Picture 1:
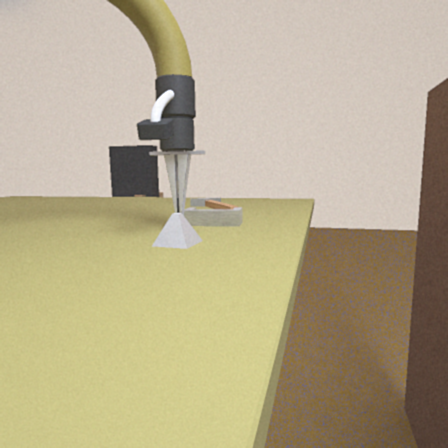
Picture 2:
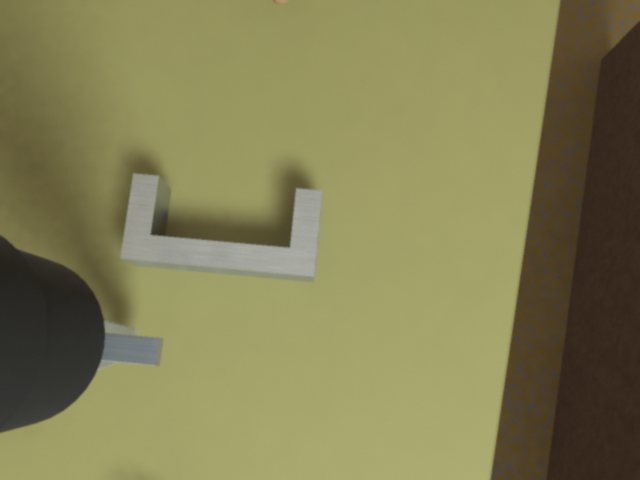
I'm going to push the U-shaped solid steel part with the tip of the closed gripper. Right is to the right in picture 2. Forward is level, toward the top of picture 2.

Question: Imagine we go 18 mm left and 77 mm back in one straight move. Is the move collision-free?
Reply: Yes.
